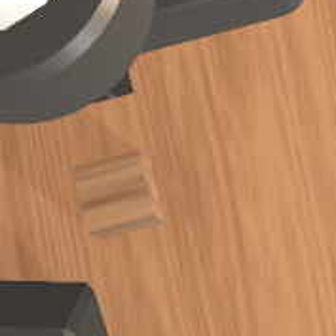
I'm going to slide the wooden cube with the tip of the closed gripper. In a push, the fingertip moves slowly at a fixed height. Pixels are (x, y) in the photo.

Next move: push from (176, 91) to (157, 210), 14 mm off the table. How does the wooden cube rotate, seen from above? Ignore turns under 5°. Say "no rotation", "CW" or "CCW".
CW
